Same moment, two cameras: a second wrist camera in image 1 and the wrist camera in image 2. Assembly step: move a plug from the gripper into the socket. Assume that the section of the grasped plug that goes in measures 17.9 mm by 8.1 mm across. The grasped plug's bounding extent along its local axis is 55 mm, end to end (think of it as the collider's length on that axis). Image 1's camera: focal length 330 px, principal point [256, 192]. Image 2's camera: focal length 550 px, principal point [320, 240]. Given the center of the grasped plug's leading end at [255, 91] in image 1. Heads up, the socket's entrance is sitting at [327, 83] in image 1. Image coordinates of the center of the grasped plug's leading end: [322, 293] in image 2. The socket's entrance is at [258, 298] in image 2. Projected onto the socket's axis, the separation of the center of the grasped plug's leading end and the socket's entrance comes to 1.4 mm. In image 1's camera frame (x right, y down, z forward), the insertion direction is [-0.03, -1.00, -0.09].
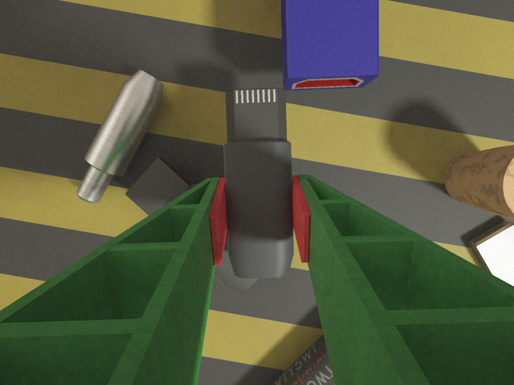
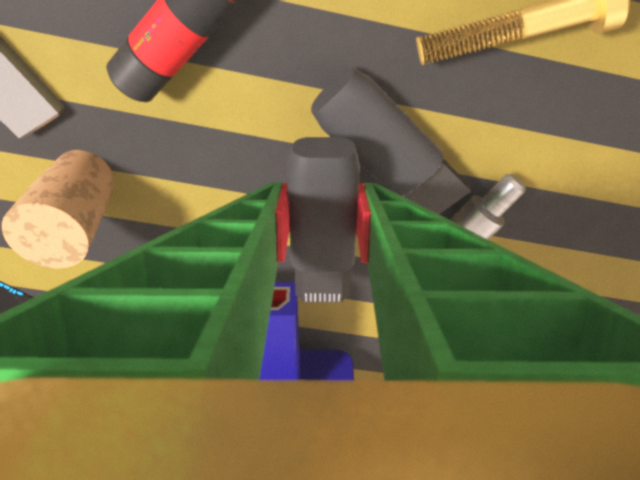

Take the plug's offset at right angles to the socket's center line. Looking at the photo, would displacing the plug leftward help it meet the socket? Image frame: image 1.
No
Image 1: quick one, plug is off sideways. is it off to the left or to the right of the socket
to the left
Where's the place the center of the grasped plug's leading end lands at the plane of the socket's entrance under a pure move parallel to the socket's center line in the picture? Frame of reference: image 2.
[322, 296]
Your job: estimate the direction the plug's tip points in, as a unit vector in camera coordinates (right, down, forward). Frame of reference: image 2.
[0.00, 0.78, 0.62]
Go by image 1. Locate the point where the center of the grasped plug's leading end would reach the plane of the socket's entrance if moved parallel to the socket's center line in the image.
[255, 86]
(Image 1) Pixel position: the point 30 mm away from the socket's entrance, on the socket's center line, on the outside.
[329, 185]
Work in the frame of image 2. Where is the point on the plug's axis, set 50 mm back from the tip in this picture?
[323, 163]
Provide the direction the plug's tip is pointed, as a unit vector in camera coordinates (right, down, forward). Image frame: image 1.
[-0.03, -1.00, -0.09]
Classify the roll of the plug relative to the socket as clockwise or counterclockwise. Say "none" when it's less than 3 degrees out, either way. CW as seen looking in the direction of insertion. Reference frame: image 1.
none
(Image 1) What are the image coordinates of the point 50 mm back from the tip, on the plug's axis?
[261, 255]
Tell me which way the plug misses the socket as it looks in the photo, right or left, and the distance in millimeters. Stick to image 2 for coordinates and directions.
Right, 21.3 millimeters
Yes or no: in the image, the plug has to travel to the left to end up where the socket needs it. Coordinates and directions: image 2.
Yes
